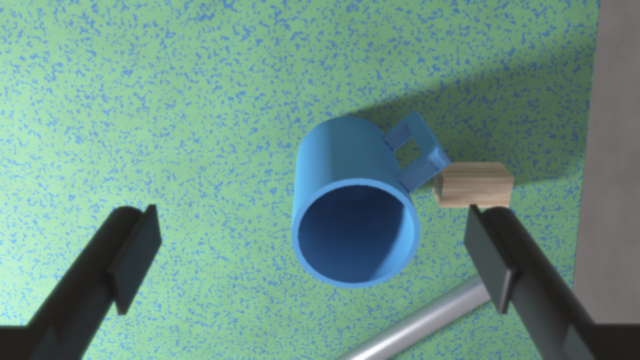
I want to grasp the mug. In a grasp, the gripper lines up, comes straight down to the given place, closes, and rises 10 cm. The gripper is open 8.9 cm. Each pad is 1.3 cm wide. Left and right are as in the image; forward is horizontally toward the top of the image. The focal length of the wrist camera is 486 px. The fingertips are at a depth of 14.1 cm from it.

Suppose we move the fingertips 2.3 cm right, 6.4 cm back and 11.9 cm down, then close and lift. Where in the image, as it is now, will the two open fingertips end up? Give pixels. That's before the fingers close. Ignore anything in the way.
[275, 210] and [431, 210]

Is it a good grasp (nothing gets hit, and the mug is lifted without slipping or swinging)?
Yes
